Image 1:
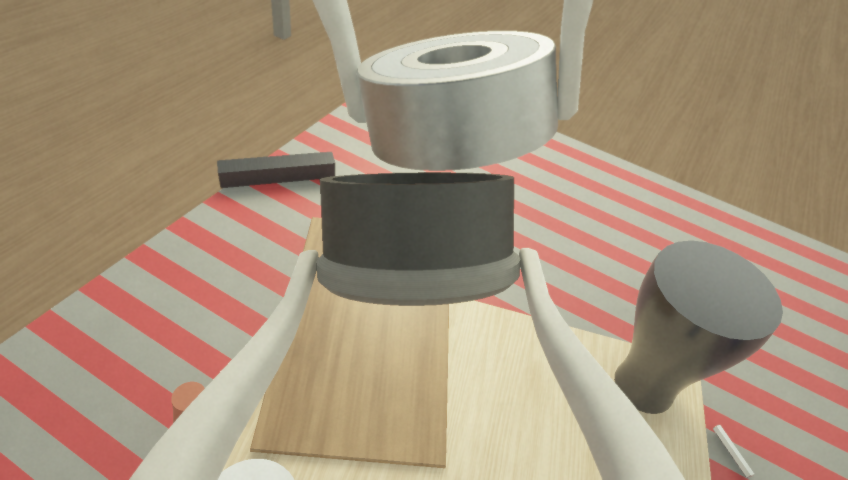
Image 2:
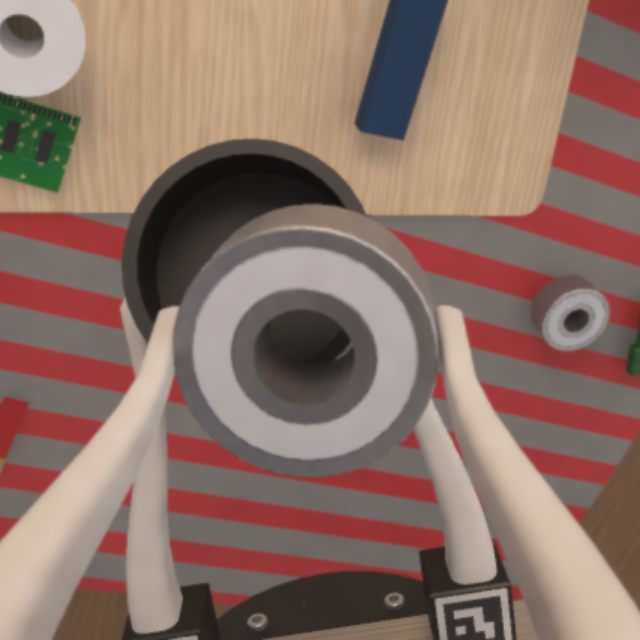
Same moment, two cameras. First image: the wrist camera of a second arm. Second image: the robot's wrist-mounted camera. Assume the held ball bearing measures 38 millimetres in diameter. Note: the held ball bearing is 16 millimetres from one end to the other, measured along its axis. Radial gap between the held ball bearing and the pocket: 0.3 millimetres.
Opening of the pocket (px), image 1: [417, 177]
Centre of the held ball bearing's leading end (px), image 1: [463, 132]
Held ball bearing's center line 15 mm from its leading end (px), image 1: [454, 58]
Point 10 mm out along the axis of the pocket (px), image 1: [416, 132]
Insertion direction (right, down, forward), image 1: [0.01, 0.99, 0.17]
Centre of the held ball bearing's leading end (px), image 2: [314, 322]
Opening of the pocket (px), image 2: [249, 263]
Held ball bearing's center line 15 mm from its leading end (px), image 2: [304, 356]
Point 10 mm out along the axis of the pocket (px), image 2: [242, 257]
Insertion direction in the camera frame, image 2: [0.01, 0.09, 1.00]
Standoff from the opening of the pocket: 9.9 mm
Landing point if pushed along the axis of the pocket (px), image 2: [316, 324]
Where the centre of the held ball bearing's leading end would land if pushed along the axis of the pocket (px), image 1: [463, 180]
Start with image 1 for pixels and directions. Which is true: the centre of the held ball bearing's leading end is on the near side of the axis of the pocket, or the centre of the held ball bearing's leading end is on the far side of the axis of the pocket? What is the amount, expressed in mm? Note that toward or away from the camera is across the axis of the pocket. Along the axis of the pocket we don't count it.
Near side, 12.0 mm
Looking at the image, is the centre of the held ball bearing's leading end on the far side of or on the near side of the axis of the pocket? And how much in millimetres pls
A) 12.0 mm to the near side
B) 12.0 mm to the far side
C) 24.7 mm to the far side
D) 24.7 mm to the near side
A
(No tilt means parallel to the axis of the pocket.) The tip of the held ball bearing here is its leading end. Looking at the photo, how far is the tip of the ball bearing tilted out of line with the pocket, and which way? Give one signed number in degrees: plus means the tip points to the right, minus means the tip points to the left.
7°
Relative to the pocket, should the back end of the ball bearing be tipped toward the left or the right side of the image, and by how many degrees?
Toward the right side, 7 degrees
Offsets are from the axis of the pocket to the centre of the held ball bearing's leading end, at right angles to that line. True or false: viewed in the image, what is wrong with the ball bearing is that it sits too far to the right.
True
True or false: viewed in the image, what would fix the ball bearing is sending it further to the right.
False
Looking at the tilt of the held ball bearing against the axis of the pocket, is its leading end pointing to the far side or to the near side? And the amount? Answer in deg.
Far side, 20°
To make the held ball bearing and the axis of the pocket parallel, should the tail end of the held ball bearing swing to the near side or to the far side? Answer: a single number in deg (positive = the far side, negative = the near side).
20
